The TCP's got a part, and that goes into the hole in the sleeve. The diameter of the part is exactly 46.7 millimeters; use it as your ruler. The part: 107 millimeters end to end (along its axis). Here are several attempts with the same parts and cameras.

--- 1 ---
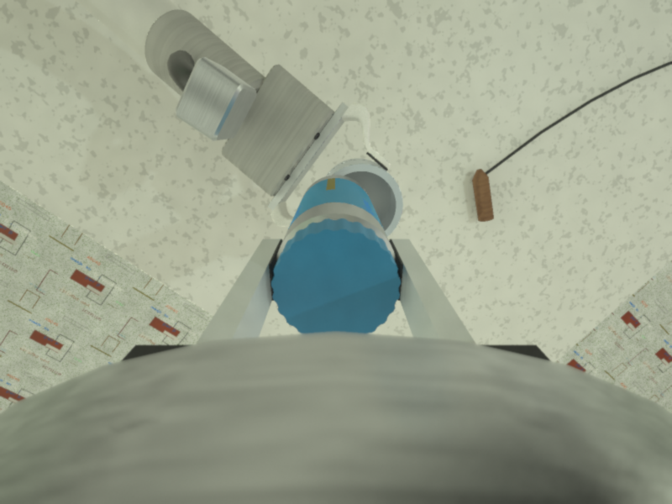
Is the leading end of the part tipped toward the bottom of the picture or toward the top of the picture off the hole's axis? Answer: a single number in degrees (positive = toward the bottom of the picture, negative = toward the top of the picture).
0
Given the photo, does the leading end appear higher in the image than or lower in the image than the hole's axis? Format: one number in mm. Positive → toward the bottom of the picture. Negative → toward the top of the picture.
1.3
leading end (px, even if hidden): [336, 210]
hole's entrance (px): [360, 207]
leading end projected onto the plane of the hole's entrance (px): [336, 209]

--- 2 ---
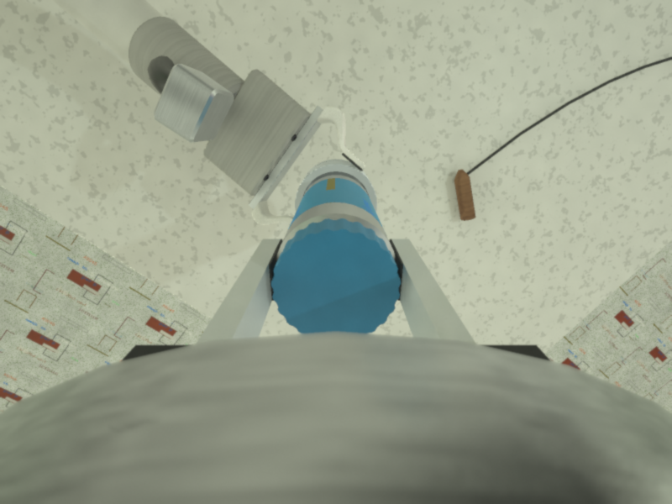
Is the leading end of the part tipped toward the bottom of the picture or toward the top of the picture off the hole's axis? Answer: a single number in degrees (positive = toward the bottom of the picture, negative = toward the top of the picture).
0
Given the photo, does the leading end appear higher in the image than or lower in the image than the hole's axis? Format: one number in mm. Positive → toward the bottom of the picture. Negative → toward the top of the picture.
0.0
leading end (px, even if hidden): [336, 210]
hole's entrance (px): [336, 206]
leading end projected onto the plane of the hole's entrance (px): [336, 206]
